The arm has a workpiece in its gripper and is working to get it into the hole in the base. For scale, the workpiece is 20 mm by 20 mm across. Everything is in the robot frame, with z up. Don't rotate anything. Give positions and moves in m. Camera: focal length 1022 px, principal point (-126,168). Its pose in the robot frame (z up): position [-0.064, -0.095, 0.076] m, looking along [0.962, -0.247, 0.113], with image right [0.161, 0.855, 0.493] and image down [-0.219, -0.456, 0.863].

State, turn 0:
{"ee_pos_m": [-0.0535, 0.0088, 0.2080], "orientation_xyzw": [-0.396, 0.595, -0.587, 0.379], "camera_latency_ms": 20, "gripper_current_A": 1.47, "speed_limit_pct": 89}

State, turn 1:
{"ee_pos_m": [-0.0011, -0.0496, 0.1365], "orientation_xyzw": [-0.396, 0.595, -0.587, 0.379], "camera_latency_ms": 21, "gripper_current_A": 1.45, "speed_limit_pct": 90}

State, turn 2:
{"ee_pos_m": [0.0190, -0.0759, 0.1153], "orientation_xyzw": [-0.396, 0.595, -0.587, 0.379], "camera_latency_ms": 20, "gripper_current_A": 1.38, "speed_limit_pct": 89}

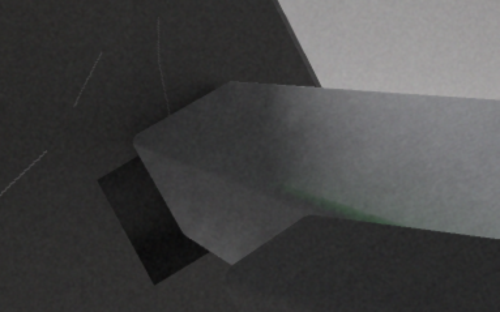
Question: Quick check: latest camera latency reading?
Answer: 20 ms

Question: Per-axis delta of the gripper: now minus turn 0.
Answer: [0.0725, -0.0847, -0.0927]

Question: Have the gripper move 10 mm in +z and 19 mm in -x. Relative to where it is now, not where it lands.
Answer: [-0.0190, 0.0000, 0.0100]
